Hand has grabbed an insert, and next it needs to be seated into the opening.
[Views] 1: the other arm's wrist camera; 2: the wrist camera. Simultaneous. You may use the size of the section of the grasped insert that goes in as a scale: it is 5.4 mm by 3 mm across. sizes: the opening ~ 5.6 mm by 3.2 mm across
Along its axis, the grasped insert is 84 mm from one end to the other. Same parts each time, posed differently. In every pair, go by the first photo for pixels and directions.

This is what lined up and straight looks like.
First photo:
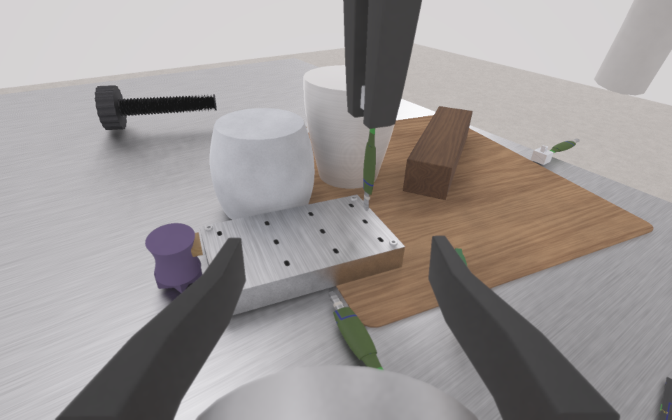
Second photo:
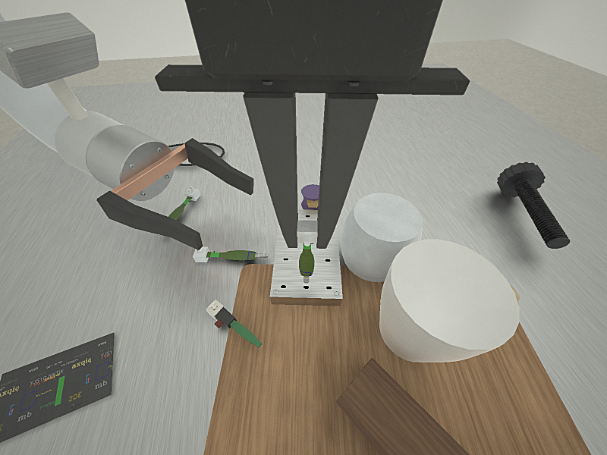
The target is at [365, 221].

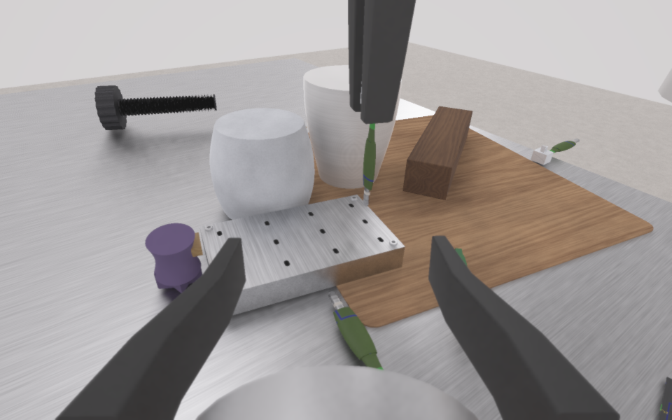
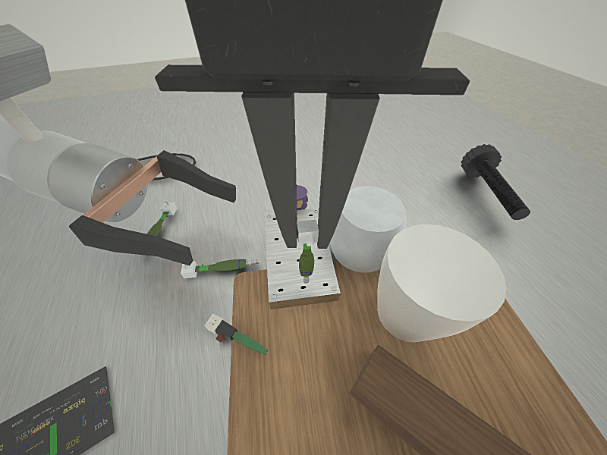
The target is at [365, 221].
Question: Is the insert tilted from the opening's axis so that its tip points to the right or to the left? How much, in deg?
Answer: 0.0°
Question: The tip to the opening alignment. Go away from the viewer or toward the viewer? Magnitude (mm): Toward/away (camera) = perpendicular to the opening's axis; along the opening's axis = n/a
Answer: 3 mm toward

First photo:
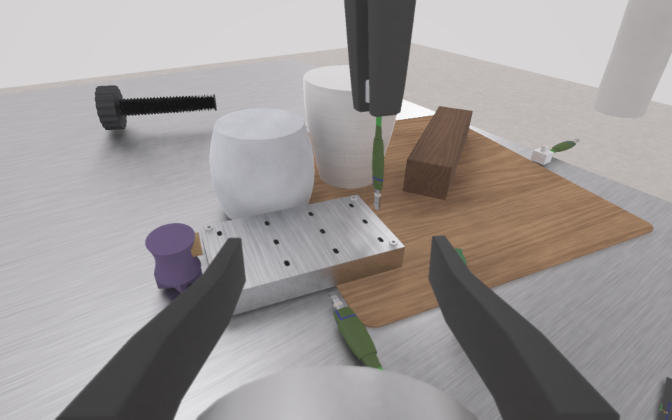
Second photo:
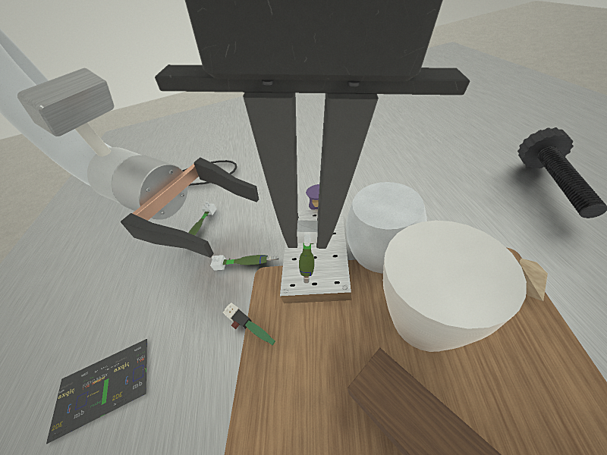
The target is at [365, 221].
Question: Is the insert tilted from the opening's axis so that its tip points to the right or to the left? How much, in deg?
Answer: 4.0° right
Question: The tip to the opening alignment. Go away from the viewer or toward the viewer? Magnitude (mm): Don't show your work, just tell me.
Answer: 3 mm away

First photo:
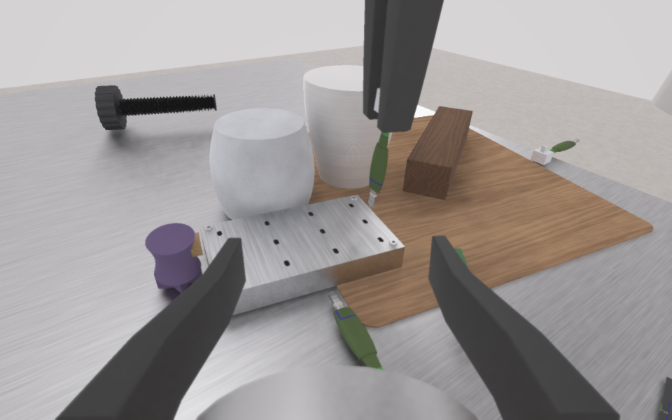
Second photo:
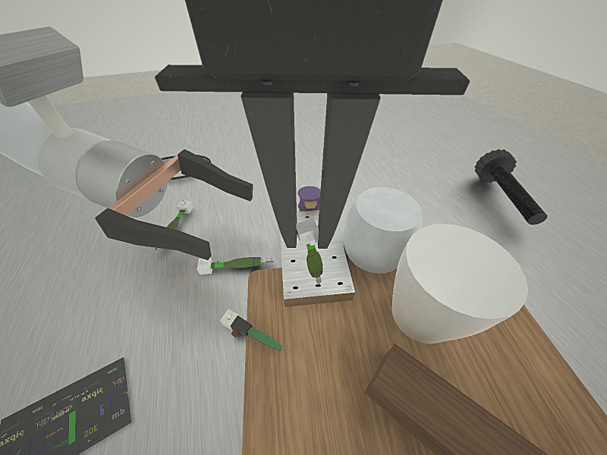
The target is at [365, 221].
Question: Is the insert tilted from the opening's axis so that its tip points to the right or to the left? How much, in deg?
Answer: 4.5° left
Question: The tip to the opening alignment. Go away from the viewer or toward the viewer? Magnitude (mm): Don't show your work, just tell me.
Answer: 2 mm toward

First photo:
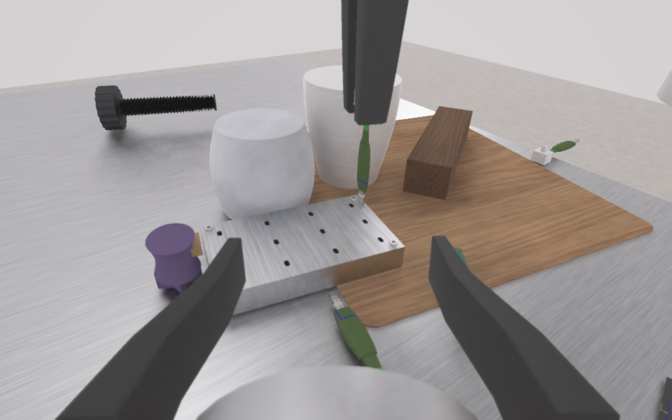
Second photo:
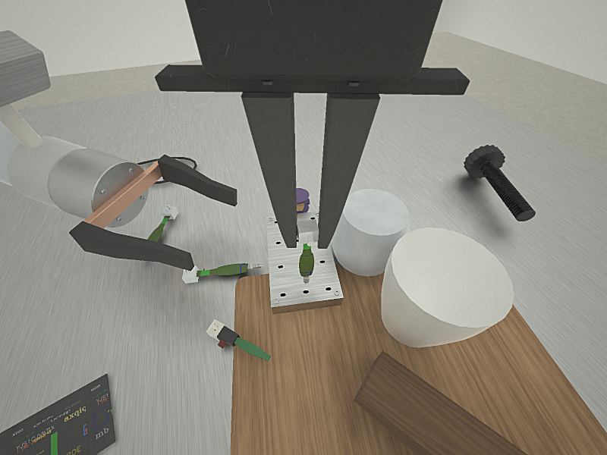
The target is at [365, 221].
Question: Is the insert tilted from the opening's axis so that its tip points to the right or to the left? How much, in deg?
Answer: 0.0°
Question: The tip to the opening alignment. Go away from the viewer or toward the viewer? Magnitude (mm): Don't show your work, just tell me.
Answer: 1 mm away

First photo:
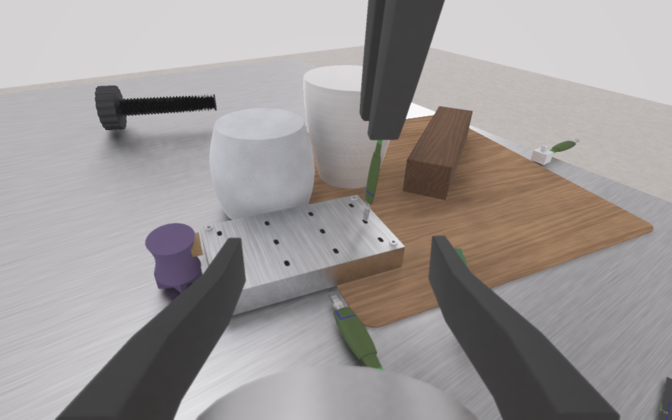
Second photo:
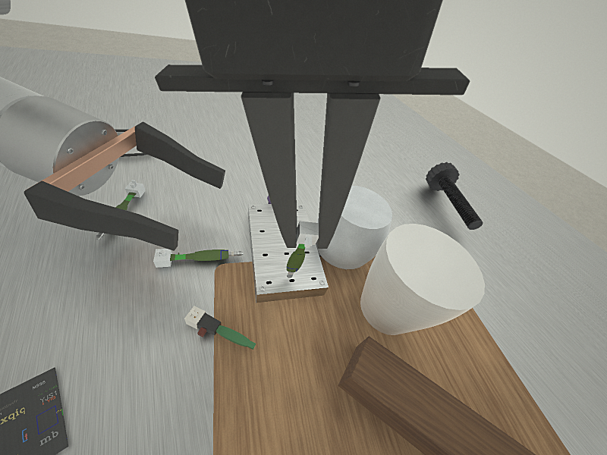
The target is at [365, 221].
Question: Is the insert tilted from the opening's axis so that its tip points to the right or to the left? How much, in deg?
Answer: 5.1° left
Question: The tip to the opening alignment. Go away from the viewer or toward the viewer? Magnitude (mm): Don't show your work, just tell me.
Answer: 4 mm away
